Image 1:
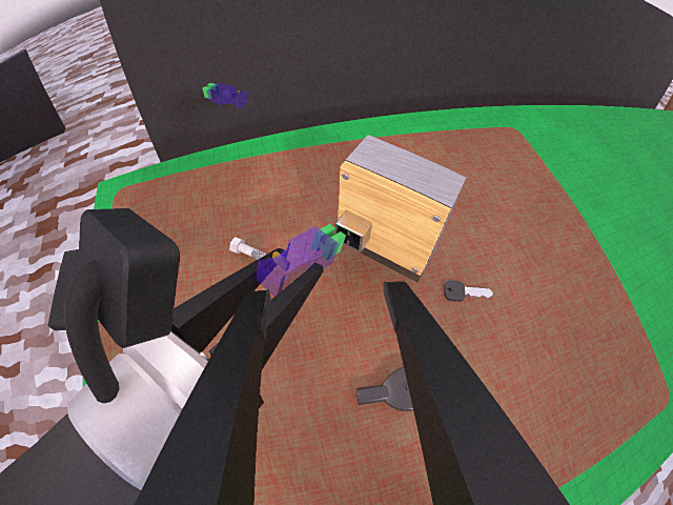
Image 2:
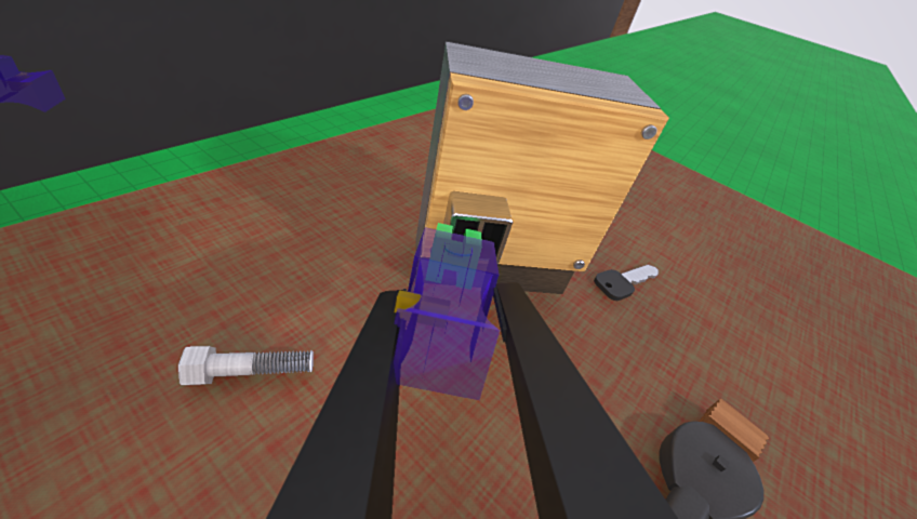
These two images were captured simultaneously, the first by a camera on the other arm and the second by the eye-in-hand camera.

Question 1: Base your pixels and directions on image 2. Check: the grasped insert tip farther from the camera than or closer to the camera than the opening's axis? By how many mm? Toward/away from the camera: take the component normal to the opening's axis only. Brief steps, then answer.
Image 2: leading end at x=454, y=246, opening at x=476, y=241
Image 1: leading end at x=335, y=237, opening at x=348, y=238
Let g be the gap along the axis, d the offset away from image 2's camera, and s the offset to the right in image 2
s ≈ -8.3 mm
In image 2 it looks 0.8 mm out along the axis: 0.66 g + 0.75 d + 0.03 s = 0.8
In image 1 it looks -8.1 mm across the axis (right is positive): 0.55 d + 0.84 s = -8.1
Solving: g = 3.9 mm, d = -2.1 mm
Final answer: 2.1 mm closer
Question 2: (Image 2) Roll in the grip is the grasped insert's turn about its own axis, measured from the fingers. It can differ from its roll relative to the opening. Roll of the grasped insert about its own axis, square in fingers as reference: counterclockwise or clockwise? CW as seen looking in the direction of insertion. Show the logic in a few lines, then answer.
Across its leading end, its midline runs from x=435, y=242 to x=474, y=251
Square in the fingers, that would run from x=434, y=247 to x=475, y=246
So it's rolled about 15° clockwise
Final answer: clockwise
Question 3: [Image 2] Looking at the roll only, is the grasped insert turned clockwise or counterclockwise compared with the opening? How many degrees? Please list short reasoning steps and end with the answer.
Across its leading end, its midline runs from x=435, y=242 to x=474, y=251
Matched to the opening, that would run from x=434, y=243 to x=475, y=250
So it's rolled about 2° clockwise
Final answer: 2° clockwise
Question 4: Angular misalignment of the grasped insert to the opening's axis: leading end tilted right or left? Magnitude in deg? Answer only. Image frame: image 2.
3° right
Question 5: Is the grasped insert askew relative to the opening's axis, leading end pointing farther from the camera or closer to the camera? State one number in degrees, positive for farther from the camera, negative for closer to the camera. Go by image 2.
+23
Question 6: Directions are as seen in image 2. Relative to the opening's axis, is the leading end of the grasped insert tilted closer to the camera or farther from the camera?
farther
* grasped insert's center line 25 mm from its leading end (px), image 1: x=313, y=250
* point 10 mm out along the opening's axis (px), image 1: x=341, y=248
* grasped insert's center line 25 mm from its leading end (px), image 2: x=452, y=273
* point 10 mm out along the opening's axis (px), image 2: x=479, y=259
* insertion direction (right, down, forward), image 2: [-0.07, -0.68, 0.73]
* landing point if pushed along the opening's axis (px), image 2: x=454, y=239
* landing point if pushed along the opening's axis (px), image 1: x=338, y=233
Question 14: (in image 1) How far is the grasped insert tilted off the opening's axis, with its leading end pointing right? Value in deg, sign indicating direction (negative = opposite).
+15
